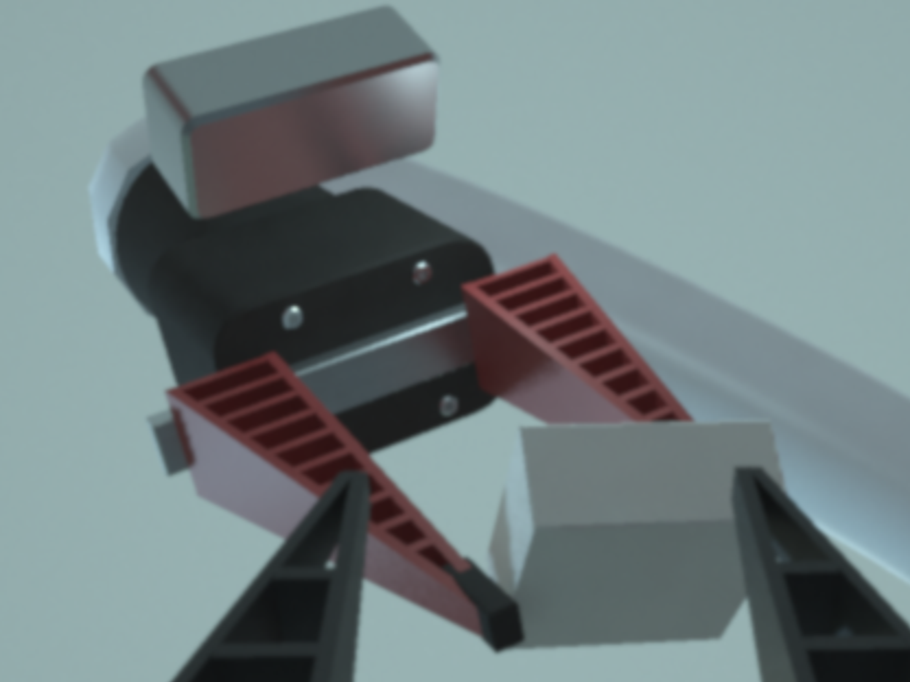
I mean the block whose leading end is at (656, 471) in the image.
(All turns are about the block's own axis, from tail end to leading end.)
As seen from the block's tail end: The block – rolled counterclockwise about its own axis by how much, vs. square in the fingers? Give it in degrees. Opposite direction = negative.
23
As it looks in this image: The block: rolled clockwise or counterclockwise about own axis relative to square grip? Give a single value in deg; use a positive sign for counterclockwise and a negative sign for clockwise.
-23
